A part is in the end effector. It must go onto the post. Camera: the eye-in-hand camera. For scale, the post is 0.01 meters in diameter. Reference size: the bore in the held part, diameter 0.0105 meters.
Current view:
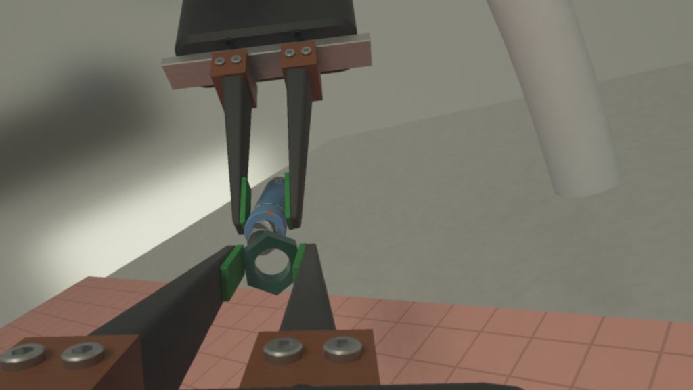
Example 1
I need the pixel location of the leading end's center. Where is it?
(271, 258)

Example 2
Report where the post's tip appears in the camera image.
(261, 242)

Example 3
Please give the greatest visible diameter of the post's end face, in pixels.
28 px

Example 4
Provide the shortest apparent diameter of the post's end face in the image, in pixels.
26 px

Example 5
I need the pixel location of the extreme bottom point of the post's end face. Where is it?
(261, 255)

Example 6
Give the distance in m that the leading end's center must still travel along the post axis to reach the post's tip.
0.0211 m

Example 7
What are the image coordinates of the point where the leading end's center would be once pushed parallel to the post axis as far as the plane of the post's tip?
(275, 241)

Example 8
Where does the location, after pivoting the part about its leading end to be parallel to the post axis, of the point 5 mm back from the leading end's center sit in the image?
(270, 262)

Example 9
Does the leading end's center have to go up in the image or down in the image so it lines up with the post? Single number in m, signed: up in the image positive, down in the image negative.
-0.0004

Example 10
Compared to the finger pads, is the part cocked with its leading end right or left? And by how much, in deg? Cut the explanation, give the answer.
Left, 9°

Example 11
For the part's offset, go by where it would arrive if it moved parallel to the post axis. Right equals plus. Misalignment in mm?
5.1 mm

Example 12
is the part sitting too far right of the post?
yes
